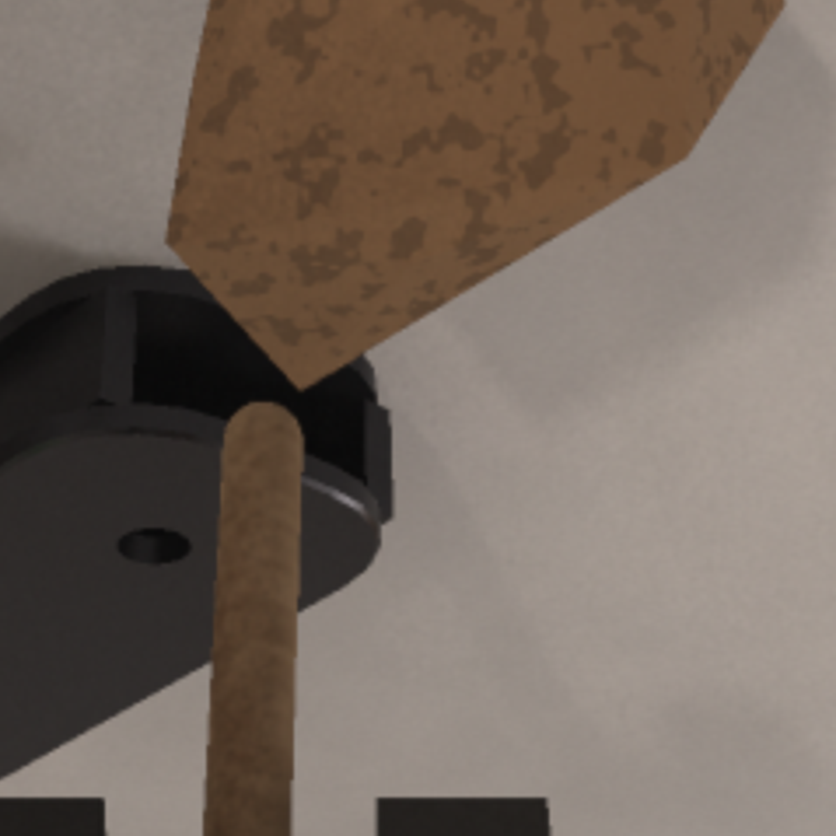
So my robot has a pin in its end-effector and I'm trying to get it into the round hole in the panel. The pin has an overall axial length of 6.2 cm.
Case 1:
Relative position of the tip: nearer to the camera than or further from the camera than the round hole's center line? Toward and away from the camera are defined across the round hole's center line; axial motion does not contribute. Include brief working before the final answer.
Tip at (264, 407), round hole at (154, 546)
Gap along the axis ≈ 1.3 mm
Pushed straight in, it lands at (264, 392)
Its miss has a component of 155.0 px nearer to the camera
Scale that way ≈ 6.37 px/mm
Offset = 155.0 / 6.37 = 24.3 mm
Answer: nearer

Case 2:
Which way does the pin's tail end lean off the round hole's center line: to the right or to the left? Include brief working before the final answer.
Tip at (264, 407)
30 mm back along its center line: (248, 804)
If it were straight, that would be at (260, 798)
The difference has a component of 11.8 px to the left
At about 15.05 px/mm, that's 11.8 / 15.05 = 0.8 mm
Its tail end leans asin(0.8 / 30) = 2° that way, so its tip points to the right
Answer: left

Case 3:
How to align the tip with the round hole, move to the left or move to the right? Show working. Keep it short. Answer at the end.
Tip at (264, 407), round hole at (154, 546)
Gap along the axis ≈ 1.3 mm
Pushed straight in, it lands at (264, 392)
Its miss has a component of 105.7 px to the right
Scale that way ≈ 12.62 px/mm
Offset = 105.7 / 12.62 = 8.4 mm
Answer: left

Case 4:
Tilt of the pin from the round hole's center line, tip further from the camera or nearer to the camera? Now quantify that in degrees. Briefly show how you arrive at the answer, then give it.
Tip at (264, 407)
30 mm back along its center line: (248, 804)
If it were straight, that would be at (260, 798)
The difference has a component of 6.0 px further from the camera
At about 5.96 px/mm, that's 6.0 / 5.96 = 1.0 mm
Its tail end leans asin(1.0 / 30) = 2° that way, so its tip points nearer to the camera
Answer: nearer, 2°

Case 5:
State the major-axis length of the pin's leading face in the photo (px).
36 px

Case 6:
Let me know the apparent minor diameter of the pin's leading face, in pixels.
18 px

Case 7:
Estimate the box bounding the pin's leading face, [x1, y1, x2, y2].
[246, 398, 282, 416]

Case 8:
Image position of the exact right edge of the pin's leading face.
(282, 408)

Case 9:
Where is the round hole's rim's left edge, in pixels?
(116, 545)

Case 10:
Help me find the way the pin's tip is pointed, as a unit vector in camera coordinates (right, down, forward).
[0.00, -0.78, 0.63]

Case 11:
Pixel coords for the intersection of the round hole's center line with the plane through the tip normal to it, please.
(153, 560)

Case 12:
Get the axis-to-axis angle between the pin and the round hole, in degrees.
2°
